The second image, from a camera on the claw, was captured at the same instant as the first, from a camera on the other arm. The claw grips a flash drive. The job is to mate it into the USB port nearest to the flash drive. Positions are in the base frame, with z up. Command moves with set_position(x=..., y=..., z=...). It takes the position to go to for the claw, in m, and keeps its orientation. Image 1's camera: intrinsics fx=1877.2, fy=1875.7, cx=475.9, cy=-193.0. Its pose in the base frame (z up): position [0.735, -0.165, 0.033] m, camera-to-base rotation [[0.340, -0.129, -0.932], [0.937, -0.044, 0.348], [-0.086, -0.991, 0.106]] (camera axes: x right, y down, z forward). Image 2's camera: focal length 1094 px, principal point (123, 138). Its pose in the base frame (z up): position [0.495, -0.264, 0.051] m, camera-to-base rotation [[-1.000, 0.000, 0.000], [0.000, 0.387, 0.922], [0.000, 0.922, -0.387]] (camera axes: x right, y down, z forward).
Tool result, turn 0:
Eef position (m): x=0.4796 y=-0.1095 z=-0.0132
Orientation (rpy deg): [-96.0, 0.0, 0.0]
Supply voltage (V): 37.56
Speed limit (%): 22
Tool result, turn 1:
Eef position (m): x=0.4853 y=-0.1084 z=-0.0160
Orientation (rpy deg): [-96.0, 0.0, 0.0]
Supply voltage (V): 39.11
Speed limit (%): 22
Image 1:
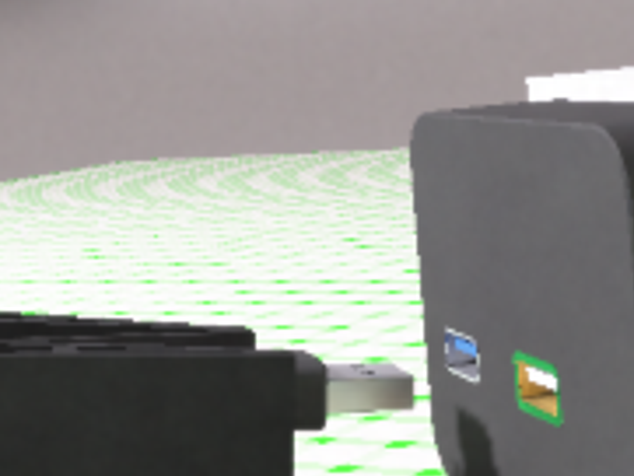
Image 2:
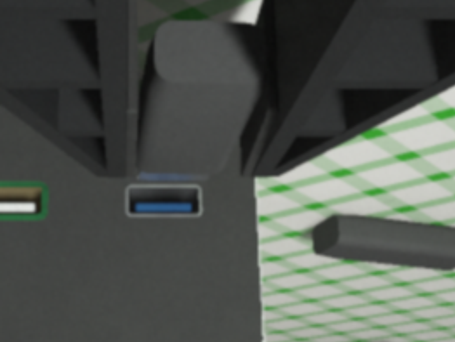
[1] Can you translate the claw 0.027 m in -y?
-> set_position(x=0.4853, y=-0.1354, z=-0.0160)
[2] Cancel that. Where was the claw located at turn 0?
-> x=0.4796 y=-0.1095 z=-0.0132
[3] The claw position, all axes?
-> x=0.4853 y=-0.1084 z=-0.0160
